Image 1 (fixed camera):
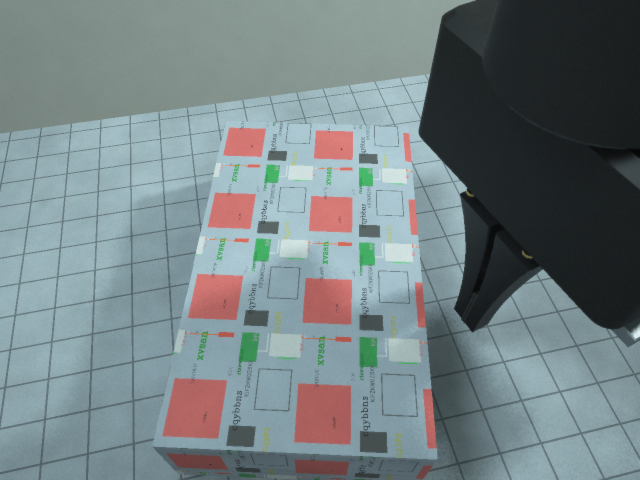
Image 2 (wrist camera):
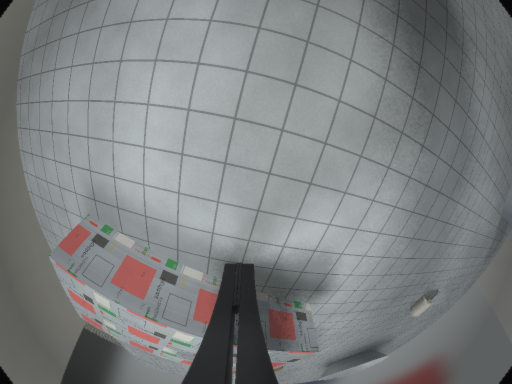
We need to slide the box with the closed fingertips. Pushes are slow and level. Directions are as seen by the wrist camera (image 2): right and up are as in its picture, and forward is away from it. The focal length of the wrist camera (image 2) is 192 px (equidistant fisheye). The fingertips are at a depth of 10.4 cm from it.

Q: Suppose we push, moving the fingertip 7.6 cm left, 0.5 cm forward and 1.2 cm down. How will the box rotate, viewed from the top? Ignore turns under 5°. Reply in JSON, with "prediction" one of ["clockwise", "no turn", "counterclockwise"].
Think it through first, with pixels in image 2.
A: The push goes from [240, 268] to [135, 270].
In image 2, it goes mostly left.
The center of mass is at [179, 325]. Projected to the push's height, it's at [182, 314].
The push's line passes above the center of mass.
Pushing left, above the center of mass, turns it counterclockwise.
Answer: {"prediction": "counterclockwise"}

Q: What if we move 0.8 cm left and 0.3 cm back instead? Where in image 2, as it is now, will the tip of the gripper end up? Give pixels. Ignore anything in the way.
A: [225, 269]

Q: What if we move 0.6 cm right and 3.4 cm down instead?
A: [251, 315]

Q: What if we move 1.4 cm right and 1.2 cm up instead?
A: [265, 249]

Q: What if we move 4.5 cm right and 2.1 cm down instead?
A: [313, 296]
